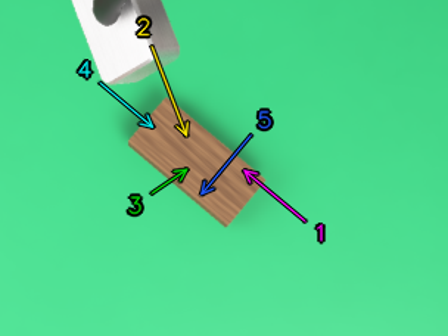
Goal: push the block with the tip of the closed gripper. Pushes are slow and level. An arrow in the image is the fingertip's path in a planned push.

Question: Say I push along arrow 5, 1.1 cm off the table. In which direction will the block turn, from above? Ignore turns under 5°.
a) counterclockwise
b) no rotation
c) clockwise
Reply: c
